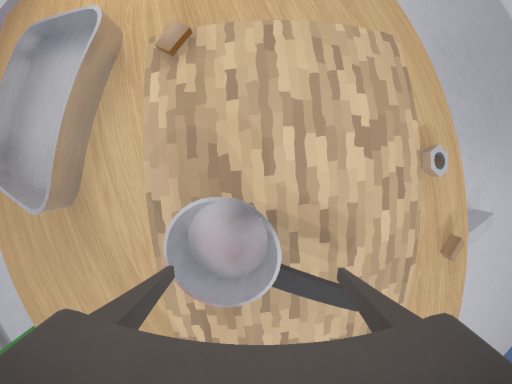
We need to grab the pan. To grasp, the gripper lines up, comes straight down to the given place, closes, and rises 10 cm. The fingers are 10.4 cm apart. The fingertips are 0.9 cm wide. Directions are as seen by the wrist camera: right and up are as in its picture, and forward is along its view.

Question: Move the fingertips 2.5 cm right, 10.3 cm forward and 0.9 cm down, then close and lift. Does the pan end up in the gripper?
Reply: Yes.
